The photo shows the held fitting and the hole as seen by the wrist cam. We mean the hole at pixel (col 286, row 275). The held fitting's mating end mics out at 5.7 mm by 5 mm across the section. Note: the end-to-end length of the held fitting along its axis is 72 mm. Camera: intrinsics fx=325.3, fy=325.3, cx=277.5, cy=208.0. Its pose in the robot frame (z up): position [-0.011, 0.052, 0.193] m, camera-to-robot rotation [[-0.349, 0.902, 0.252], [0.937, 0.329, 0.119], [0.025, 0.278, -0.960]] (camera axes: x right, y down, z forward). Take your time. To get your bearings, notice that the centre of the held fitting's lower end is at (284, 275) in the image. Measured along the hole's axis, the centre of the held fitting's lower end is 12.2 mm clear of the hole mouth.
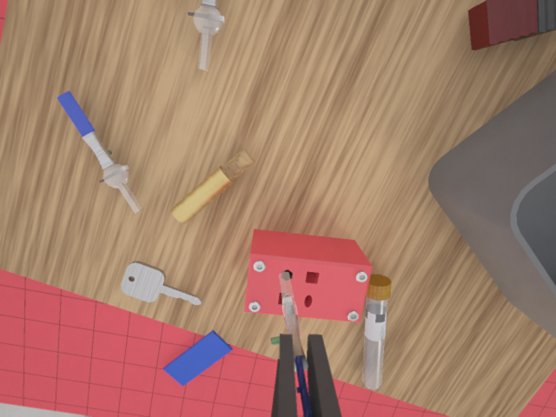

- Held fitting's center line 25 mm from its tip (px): (290, 313)
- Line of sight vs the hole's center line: 28°
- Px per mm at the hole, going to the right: 1.9
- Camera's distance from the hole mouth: 17.4 cm
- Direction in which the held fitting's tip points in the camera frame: [-0.09, -0.44, 0.89]
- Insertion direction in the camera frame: [-0.02, -0.28, 0.96]
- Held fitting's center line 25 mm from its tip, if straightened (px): (286, 304)
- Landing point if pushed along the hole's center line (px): (283, 264)
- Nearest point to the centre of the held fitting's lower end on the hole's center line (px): (288, 287)

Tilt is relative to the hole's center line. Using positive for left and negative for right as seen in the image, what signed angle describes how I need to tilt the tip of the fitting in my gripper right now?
-3°

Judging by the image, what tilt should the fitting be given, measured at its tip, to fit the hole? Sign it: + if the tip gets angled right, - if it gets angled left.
3°

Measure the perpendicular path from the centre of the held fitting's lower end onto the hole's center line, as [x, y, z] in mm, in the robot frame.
[5.0, 4.0, 0.0]

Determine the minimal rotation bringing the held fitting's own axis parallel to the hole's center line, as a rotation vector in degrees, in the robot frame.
[7, -8, 0]

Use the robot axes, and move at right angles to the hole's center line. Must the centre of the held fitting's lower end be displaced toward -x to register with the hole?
No

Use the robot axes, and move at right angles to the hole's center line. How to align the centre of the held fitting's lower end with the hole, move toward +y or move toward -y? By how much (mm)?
4.0 mm +y

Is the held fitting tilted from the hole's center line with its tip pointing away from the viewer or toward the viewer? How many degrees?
10° toward

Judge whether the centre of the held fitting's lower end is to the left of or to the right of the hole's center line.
Left

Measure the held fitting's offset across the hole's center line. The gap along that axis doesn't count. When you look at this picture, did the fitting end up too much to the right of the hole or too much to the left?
left

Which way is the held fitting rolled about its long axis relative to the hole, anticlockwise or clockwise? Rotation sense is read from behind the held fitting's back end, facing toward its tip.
Anticlockwise

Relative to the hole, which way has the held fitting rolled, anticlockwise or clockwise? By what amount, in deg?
18° anticlockwise

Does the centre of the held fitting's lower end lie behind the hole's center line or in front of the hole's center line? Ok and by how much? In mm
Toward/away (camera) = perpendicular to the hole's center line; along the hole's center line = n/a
6.3 mm in front
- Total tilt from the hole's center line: 11°
